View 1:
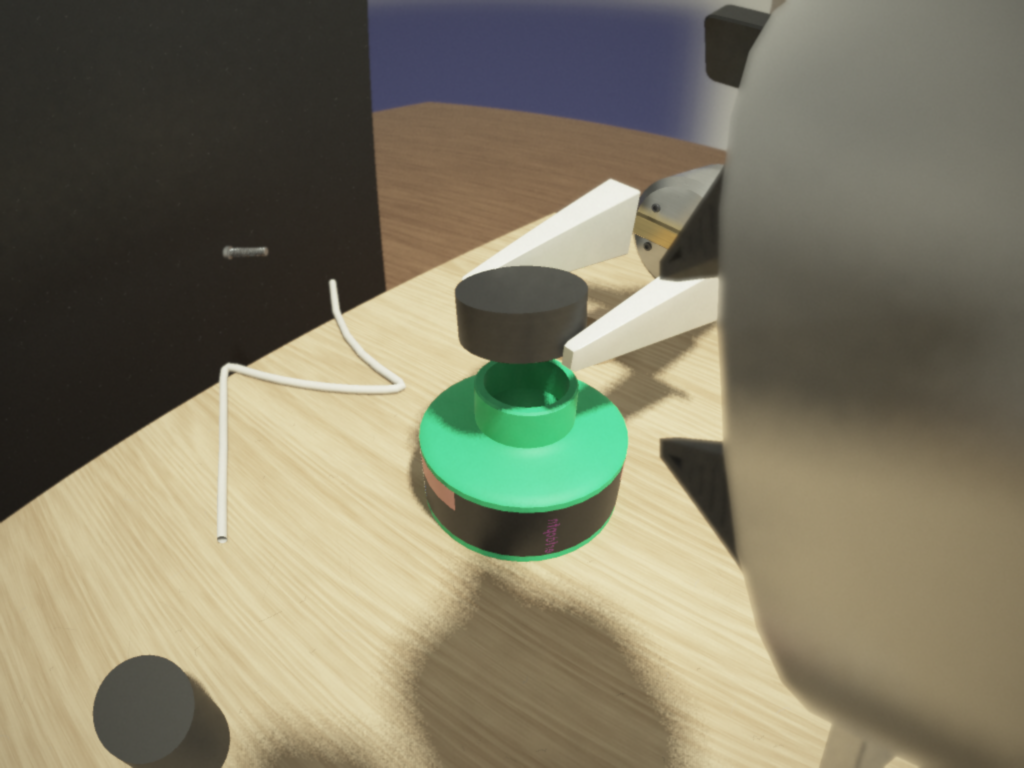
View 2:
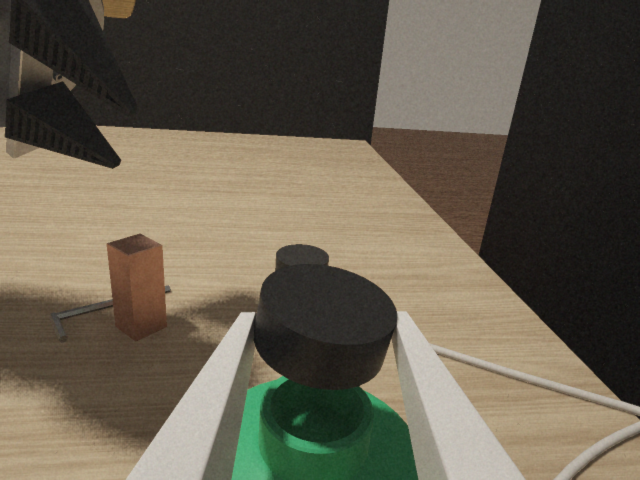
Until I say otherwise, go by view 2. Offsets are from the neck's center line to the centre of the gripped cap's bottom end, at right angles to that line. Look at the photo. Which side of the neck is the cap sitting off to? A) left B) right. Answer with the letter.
A
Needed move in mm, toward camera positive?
5.0 mm
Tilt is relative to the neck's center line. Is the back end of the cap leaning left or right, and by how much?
Right, 7°
